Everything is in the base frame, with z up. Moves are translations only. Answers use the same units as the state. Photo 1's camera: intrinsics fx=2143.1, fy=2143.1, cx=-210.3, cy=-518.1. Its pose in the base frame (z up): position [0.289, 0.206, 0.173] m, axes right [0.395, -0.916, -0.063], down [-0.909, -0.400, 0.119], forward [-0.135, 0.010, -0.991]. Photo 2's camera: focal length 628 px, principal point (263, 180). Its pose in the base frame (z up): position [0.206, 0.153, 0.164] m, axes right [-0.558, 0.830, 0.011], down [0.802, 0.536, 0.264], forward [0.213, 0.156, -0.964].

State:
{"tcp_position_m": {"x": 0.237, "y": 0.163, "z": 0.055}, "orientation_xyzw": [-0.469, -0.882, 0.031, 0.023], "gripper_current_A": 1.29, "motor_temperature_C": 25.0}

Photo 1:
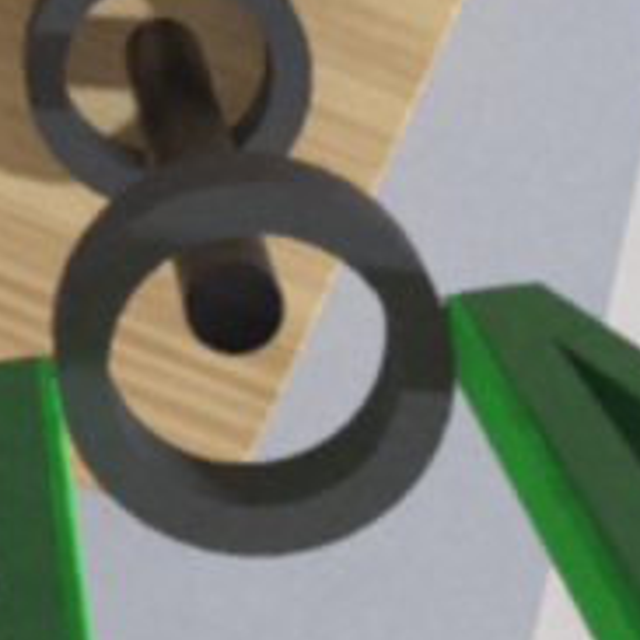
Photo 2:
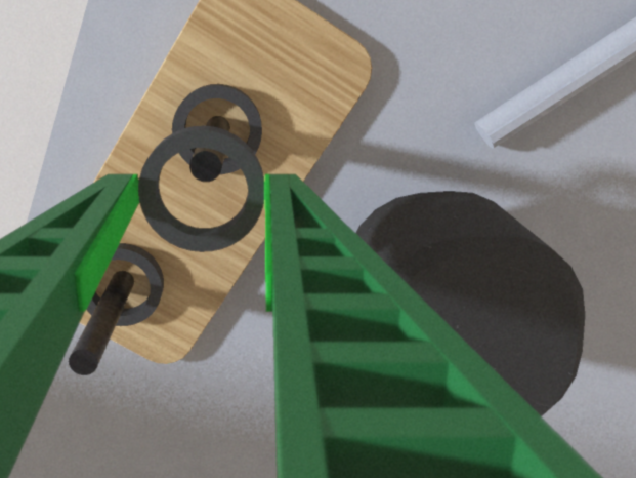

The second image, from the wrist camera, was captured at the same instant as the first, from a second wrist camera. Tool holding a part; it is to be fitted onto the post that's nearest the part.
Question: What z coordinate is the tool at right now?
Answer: 0.055 m

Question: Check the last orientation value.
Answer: [-0.469, -0.882, 0.031, 0.023]

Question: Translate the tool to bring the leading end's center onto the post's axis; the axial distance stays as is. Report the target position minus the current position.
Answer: {"x": -0.002, "y": -0.001, "z": 0.000}

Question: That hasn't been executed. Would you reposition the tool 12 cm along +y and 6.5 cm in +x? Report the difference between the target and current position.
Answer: {"x": 0.065, "y": 0.120, "z": 0.000}
